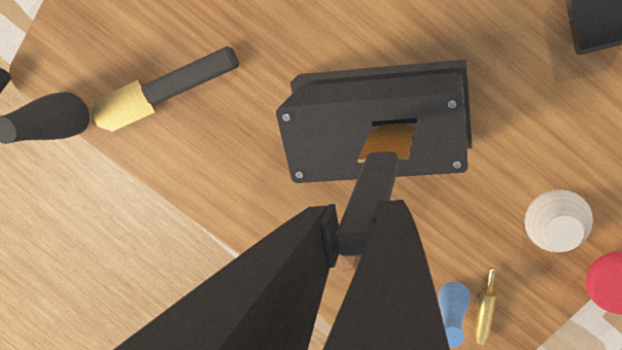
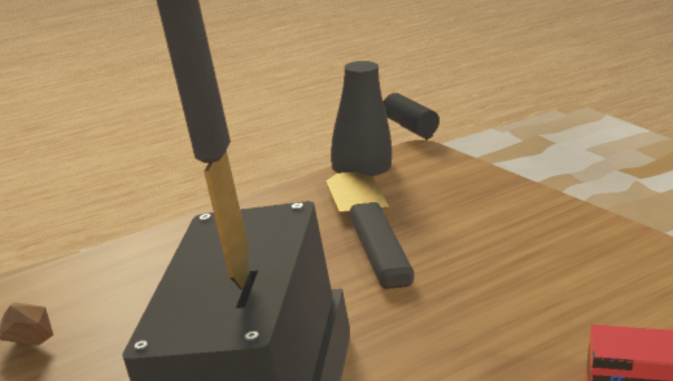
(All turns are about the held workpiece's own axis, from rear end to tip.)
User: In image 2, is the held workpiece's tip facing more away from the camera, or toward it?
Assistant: Away
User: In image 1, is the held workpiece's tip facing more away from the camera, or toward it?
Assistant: Away
